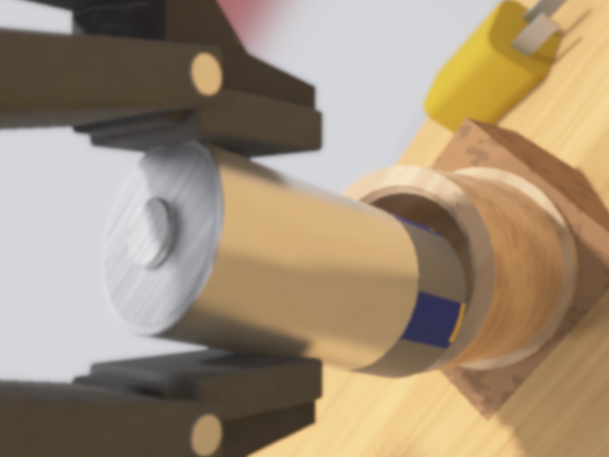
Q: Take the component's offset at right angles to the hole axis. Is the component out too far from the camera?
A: No
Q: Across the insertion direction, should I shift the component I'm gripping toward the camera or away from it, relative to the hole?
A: I should shift it away from the camera.
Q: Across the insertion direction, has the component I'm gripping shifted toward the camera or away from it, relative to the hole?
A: It has shifted toward the camera.
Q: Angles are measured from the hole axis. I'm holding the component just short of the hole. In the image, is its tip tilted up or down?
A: Down
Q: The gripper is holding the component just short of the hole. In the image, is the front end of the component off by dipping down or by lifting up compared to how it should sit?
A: down
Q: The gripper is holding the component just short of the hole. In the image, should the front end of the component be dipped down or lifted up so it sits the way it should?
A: up
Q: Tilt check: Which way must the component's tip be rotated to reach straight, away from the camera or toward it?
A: The tip must be rotated 6° away from the camera.
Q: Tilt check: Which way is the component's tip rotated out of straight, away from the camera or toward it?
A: The tip is rotated 6° toward the camera.
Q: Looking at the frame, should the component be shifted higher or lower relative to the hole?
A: Higher
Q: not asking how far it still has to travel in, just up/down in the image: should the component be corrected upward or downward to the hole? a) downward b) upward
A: b
